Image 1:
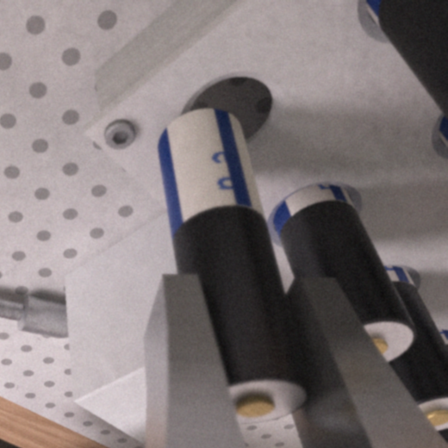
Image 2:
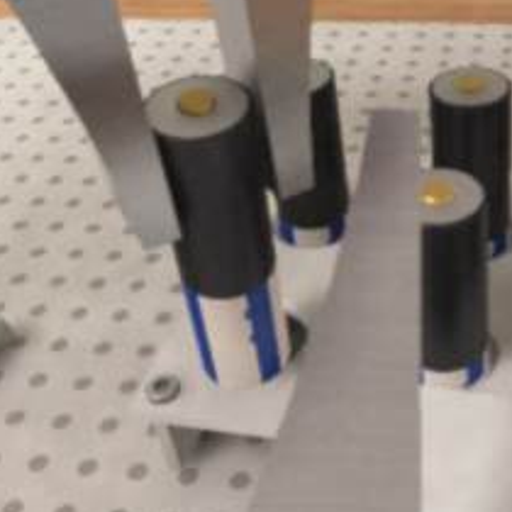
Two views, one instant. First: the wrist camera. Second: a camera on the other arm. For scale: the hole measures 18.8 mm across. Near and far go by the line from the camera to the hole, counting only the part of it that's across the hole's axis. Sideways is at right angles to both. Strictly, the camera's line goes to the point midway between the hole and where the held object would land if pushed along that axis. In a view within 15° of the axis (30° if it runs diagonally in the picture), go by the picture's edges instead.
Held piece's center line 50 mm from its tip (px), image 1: x=238, y=329
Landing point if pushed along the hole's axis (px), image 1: x=198, y=137
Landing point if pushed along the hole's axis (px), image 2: x=247, y=357
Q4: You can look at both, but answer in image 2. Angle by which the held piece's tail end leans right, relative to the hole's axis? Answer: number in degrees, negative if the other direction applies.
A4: 1.4
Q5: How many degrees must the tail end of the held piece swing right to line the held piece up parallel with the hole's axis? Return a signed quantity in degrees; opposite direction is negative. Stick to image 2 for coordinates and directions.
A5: -1.4
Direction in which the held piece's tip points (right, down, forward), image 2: [0.00, 0.74, 0.67]
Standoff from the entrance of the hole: 1.1 mm
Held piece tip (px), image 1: x=198, y=140
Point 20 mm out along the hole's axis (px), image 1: x=252, y=177
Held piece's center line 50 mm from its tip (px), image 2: x=210, y=175
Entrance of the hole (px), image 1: x=230, y=119
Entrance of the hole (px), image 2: x=263, y=332
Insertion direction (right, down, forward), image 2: [0.05, 0.80, 0.60]
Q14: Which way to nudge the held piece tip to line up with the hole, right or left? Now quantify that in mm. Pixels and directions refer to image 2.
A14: Right, 4.6 mm
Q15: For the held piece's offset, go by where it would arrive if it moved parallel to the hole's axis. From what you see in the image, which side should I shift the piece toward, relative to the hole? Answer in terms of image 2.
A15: The right
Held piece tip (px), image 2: x=246, y=354
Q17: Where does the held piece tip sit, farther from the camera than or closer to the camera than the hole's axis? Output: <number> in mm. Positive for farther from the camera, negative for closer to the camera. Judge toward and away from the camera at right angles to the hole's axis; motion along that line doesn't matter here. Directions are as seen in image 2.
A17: -6.2
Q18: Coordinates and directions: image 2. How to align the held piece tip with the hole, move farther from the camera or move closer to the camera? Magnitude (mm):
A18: Farther, 6.2 mm
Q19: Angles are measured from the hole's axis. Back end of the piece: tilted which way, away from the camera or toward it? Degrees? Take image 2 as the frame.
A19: Toward the camera, 6.5°
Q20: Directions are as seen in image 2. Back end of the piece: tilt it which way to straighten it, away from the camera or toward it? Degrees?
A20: Away from the camera, 6.5°
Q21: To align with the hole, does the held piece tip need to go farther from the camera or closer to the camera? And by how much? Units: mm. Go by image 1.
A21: Closer, 1.2 mm
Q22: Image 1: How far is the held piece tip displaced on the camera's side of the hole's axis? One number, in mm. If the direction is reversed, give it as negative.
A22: -1.2
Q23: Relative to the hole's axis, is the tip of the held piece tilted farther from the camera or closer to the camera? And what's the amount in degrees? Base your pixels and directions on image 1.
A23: Closer, 5.6°
